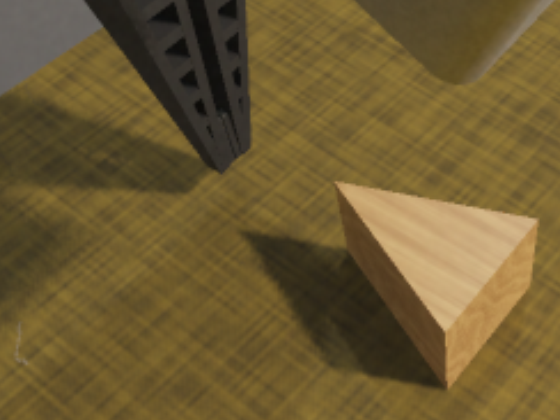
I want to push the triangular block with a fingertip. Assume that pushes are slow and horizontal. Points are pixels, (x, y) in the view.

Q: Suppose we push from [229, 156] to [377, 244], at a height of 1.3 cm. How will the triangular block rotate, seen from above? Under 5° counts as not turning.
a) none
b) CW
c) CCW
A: a

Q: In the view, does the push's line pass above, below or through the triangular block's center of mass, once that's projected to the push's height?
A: Through it

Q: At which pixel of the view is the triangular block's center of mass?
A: [439, 275]
